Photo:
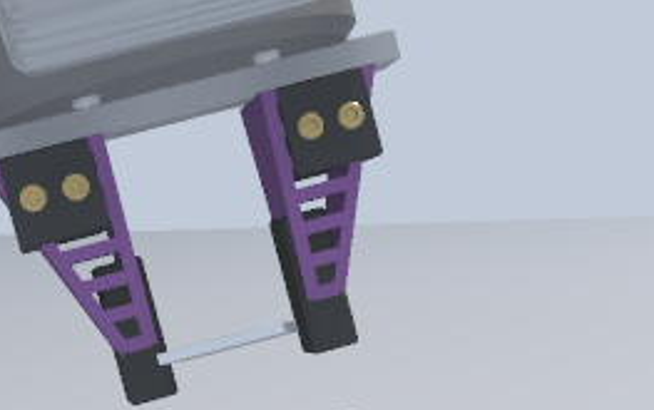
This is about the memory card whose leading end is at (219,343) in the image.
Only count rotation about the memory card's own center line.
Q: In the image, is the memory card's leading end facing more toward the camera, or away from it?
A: toward
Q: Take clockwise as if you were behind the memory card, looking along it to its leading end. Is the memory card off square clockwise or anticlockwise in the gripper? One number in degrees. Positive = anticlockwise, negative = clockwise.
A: 1
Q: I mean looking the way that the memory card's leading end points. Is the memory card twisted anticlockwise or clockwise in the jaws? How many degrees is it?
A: anticlockwise, 1 degree
